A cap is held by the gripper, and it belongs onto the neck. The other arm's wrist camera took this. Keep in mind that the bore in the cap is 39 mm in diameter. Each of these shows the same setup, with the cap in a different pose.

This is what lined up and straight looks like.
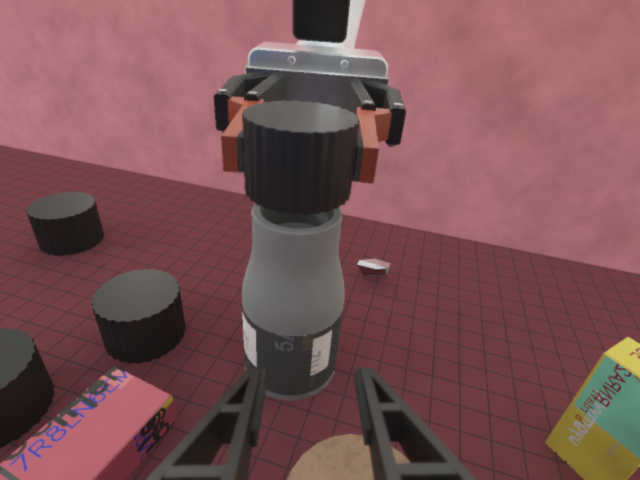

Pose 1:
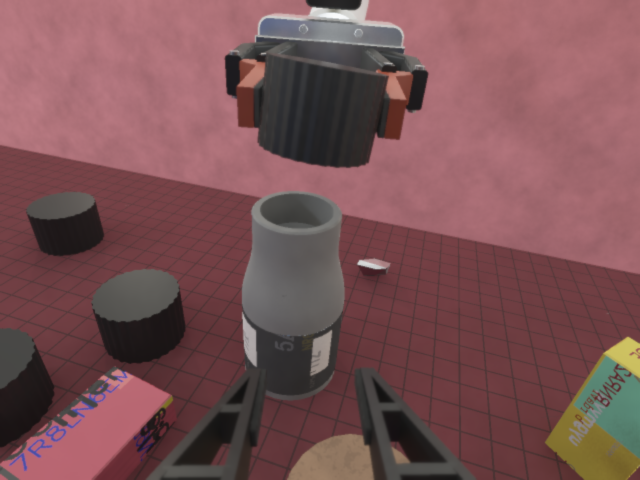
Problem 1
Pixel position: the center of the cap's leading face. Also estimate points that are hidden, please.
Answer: (314, 149)
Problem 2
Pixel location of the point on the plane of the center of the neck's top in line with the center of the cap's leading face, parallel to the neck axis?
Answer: (310, 212)
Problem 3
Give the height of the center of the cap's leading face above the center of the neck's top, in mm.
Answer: 27 mm

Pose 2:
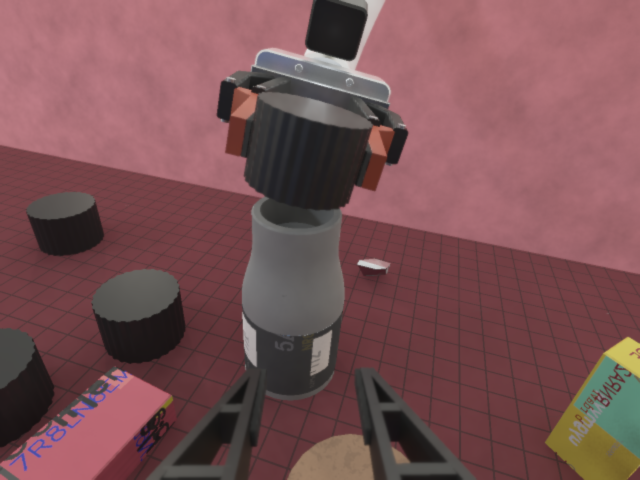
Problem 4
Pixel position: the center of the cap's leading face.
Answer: (297, 185)
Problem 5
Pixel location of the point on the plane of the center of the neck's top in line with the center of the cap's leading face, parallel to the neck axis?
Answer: (296, 213)
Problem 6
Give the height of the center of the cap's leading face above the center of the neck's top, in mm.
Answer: 12 mm

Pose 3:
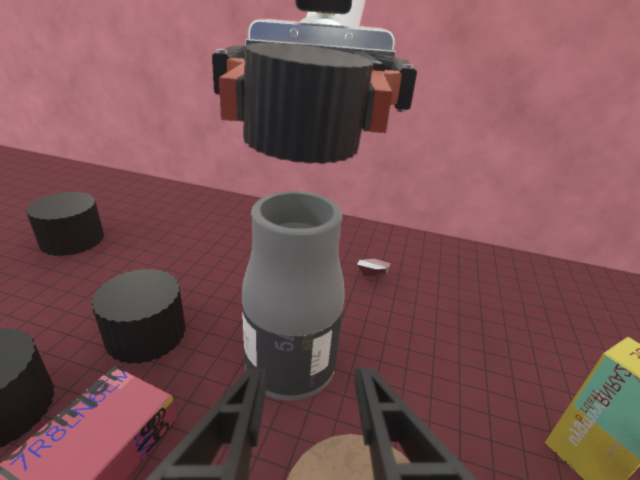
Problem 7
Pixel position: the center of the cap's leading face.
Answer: (301, 141)
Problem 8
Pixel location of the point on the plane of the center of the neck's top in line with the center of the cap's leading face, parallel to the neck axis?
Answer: (298, 212)
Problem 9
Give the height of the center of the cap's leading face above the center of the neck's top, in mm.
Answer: 30 mm

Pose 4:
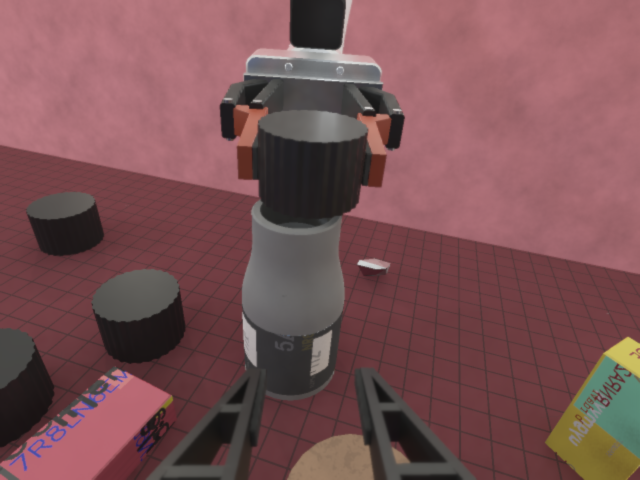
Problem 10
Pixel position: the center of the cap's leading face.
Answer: (309, 194)
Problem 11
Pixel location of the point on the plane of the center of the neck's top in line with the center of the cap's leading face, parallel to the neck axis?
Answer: (308, 203)
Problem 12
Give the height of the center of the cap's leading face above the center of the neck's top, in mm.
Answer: 4 mm

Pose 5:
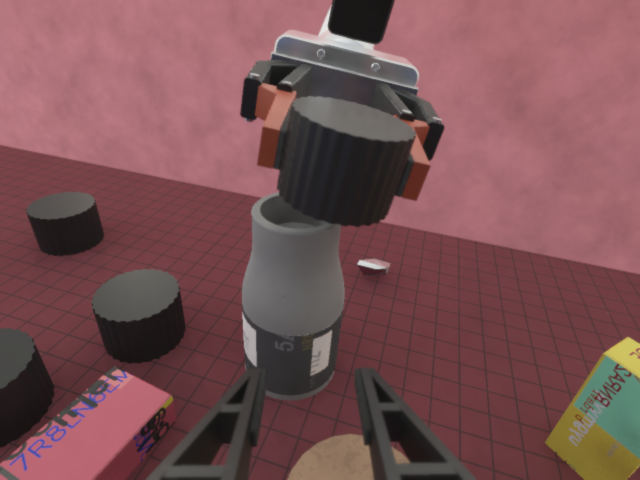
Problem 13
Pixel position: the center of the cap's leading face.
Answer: (333, 195)
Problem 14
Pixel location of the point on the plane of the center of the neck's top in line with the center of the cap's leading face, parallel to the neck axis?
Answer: (330, 226)
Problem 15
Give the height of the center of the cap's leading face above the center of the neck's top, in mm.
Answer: 14 mm

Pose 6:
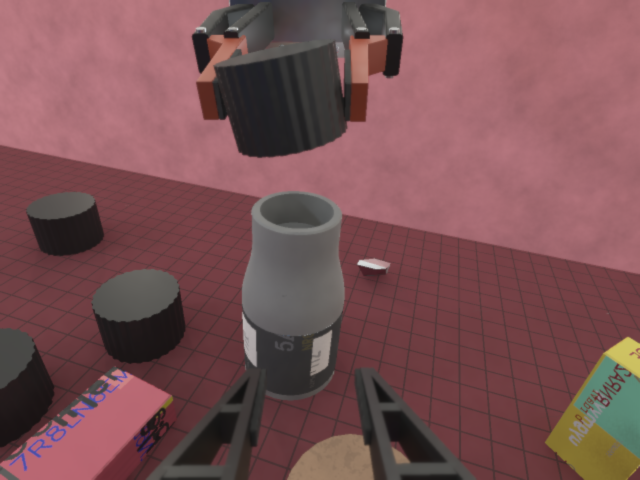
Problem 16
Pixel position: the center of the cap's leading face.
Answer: (292, 136)
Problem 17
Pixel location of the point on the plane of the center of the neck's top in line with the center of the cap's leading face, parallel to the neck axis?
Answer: (290, 206)
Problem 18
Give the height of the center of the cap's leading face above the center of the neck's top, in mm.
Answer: 30 mm

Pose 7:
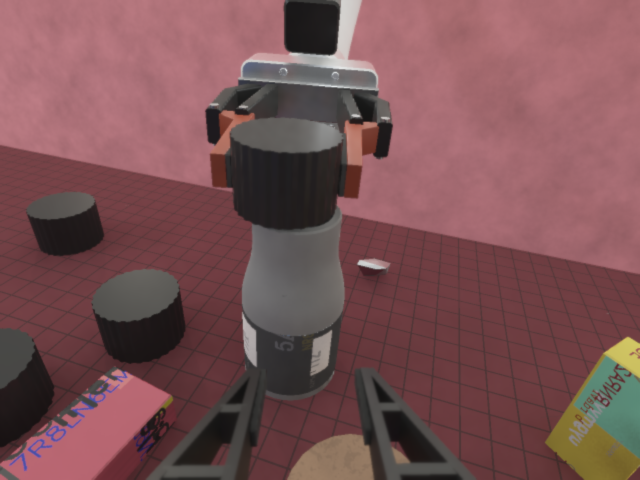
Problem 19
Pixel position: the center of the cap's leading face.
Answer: (285, 203)
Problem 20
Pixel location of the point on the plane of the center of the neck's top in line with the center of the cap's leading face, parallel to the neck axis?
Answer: (285, 207)
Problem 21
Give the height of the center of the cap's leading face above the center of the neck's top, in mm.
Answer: 2 mm
